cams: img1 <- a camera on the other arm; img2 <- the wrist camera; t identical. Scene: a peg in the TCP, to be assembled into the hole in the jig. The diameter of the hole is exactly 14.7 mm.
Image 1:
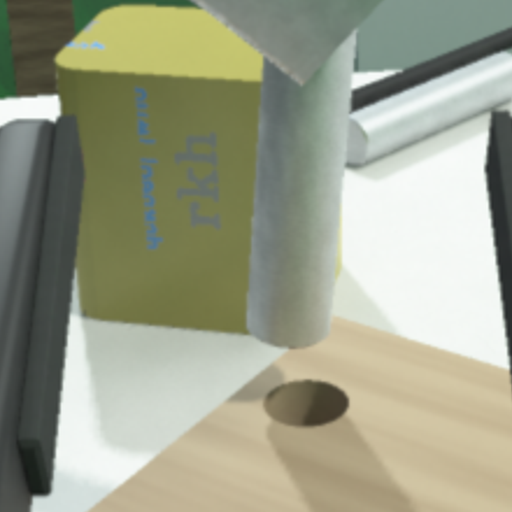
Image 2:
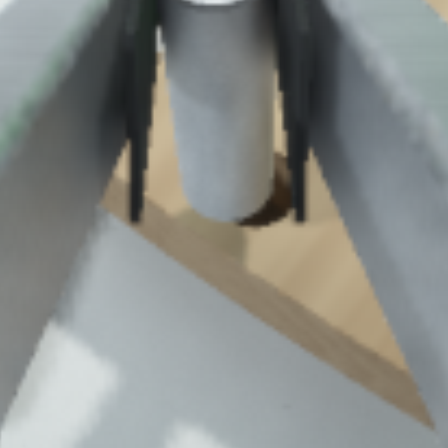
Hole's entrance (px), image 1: [306, 402]
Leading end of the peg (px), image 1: [288, 329]
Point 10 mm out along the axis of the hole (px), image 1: [305, 353]
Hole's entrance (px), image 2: [255, 186]
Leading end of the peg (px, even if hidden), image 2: [227, 181]
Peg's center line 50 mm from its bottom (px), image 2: [219, 37]
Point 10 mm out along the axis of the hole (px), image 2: [257, 169]
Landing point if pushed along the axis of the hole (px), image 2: [226, 200]
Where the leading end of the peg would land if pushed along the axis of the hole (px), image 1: [289, 388]
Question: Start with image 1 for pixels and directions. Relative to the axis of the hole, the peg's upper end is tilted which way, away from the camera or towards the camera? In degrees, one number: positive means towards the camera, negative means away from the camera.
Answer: -2
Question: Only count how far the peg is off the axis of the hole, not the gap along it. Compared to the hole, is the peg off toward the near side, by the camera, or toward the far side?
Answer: Toward the far side, 5 mm.
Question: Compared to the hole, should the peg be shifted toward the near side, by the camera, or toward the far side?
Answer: Toward the near side, 5 mm.
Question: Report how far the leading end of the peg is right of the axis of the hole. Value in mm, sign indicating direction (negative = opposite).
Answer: -3
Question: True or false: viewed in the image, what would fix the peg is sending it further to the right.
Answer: True
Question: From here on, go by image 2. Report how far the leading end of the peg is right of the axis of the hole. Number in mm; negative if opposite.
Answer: -5
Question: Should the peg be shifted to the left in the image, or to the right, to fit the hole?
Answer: It should be shifted to the right.
